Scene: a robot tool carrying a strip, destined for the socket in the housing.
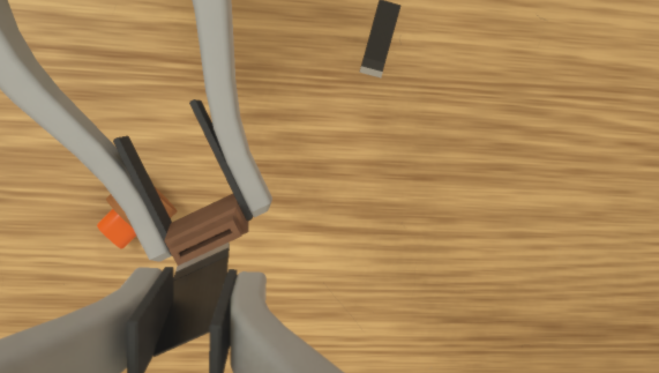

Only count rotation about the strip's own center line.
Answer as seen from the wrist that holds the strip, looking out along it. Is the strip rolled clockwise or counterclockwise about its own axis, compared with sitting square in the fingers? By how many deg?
27° counterclockwise
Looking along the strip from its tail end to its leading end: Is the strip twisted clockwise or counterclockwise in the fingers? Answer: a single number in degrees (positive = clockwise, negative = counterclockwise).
-27
